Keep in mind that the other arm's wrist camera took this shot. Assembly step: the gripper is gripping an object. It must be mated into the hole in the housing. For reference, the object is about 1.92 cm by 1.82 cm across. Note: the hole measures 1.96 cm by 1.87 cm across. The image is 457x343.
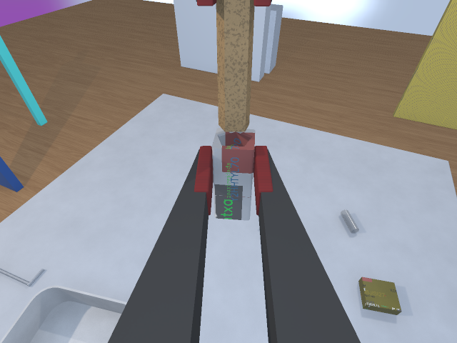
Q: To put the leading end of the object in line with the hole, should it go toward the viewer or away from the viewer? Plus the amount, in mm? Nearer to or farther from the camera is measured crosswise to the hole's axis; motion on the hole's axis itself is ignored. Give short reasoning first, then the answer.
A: Leading end at (234, 126), hole at (234, 138)
Gap along the axis ≈ 5.0 mm
Pushed straight in, it lands at (234, 133)
Its miss has a component of 4.4 px away from the viewer
Scale that way ≈ 0.78 px/mm
Offset = 4.4 / 0.78 = 5.6 mm
=> toward, 5.6 mm
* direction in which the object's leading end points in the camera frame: [0.00, 0.85, 0.53]
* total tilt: 4°
